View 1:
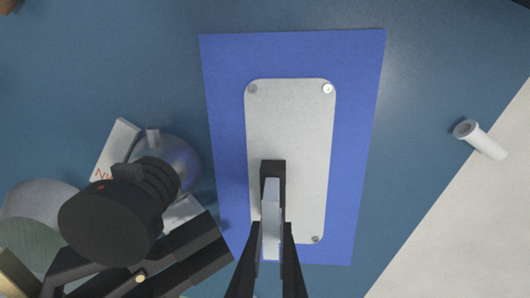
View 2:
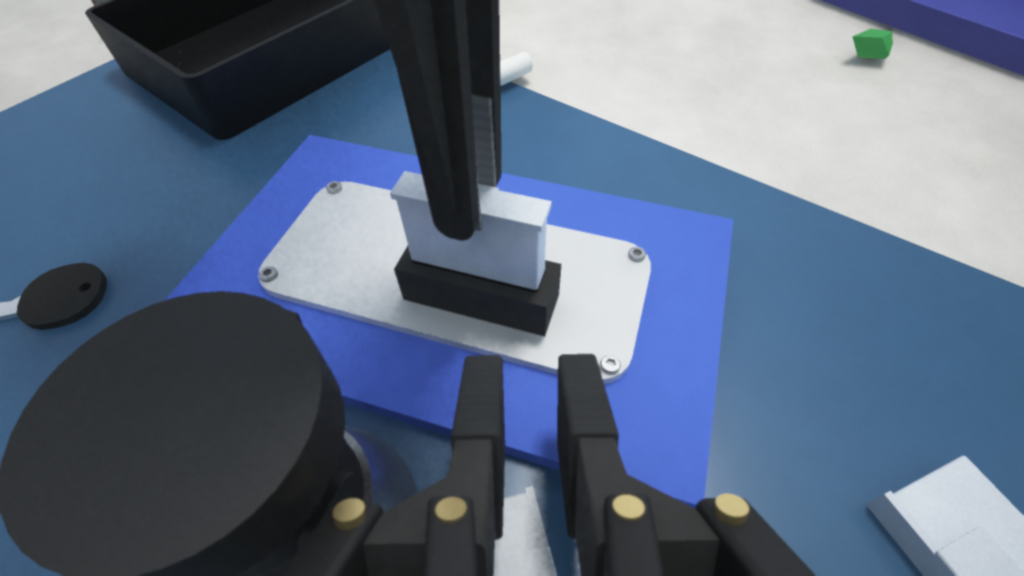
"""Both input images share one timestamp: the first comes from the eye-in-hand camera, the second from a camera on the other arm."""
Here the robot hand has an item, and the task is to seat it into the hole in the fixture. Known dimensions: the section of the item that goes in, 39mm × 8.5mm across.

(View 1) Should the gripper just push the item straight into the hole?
Yes. It's lined up and straight, so guide it straight in.
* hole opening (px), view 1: [272, 202]
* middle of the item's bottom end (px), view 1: [272, 203]
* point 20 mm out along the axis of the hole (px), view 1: [271, 223]
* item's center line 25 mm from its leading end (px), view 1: [270, 230]
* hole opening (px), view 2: [477, 266]
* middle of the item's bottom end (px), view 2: [477, 264]
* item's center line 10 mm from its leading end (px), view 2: [474, 241]
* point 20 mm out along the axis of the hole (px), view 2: [472, 218]
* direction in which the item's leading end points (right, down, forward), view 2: [0.02, 0.60, 0.80]
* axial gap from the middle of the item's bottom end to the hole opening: 1.0 mm
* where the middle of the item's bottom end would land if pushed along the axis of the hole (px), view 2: [477, 266]
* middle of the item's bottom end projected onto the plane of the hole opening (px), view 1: [272, 202]
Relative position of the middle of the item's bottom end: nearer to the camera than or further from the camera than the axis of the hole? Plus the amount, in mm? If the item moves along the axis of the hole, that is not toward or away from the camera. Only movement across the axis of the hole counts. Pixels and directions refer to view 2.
0.0 mm
